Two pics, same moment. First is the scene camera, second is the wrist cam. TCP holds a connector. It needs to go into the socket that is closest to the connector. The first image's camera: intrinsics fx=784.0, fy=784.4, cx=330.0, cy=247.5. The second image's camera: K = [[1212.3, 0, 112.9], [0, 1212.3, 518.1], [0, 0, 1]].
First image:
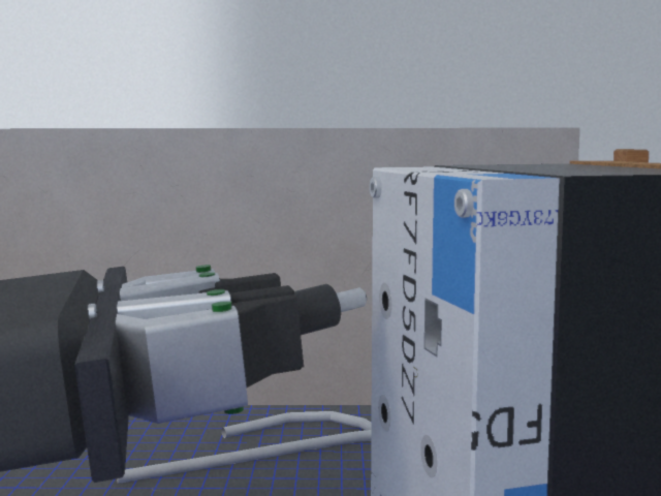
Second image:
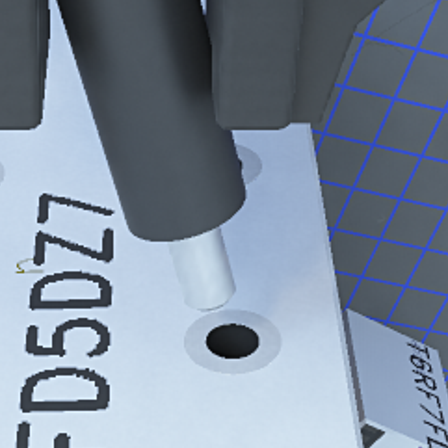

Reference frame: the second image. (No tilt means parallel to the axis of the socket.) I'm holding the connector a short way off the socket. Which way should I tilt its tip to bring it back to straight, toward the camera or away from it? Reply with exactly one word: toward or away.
away

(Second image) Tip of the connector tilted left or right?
Right

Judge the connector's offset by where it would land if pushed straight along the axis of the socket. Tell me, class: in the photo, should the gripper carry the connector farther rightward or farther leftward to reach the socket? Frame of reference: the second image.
It should carry it farther rightward.

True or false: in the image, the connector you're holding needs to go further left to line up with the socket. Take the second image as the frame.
False

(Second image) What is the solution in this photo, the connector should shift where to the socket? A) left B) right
B

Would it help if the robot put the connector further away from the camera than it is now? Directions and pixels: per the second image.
Yes

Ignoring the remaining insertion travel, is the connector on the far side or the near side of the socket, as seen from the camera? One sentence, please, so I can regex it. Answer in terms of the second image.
It is on the near side.

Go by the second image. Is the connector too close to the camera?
Yes.
